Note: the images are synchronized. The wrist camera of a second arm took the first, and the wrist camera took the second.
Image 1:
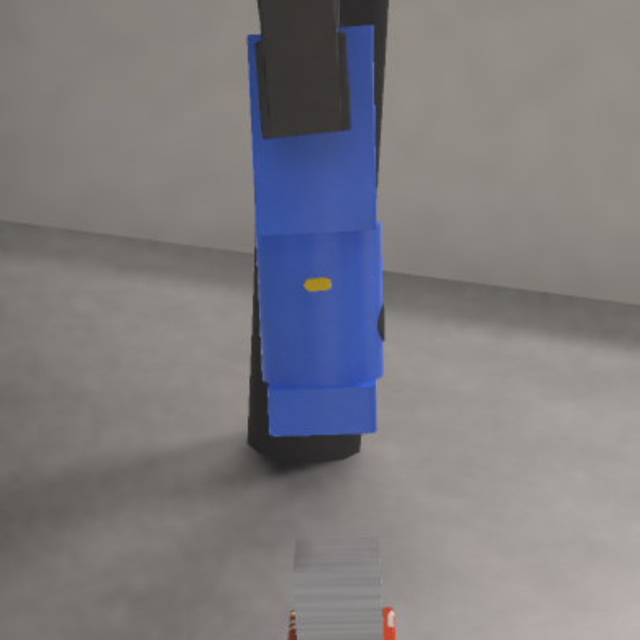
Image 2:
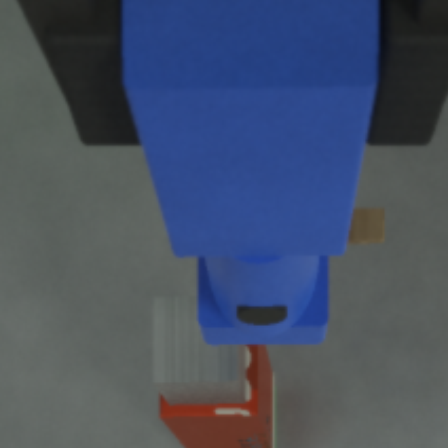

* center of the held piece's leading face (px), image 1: (324, 421)
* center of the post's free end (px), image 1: (336, 553)
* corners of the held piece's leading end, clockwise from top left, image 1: (275, 410), (376, 407), (377, 433), (269, 436)
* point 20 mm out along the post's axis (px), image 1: (332, 467)
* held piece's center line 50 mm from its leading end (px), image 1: (316, 192)
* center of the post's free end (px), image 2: (195, 338)
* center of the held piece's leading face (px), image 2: (263, 282)
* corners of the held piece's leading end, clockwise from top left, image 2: (202, 220), (325, 219), (325, 344), (202, 345)
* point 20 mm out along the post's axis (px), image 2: (178, 304)
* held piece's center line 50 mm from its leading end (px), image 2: (257, 138)
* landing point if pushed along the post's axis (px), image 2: (273, 328)
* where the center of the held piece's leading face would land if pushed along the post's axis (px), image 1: (330, 523)
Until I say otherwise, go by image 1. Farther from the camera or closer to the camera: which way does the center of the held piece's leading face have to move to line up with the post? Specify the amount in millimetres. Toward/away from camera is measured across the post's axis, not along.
closer, 17 mm
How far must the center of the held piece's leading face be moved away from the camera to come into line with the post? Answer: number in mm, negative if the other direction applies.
-17
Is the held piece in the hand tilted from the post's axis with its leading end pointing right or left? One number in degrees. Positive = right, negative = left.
-1.3
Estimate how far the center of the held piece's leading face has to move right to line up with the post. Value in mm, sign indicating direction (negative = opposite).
1
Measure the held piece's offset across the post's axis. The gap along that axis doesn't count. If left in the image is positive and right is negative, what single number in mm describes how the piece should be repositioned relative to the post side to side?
-1 mm
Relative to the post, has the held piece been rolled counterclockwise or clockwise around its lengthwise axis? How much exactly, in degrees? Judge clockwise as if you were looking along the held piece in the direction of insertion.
clockwise, 0.1 degrees
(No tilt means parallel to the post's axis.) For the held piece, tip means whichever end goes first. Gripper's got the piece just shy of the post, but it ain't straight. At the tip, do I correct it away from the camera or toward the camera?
Away
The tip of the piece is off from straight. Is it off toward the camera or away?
toward
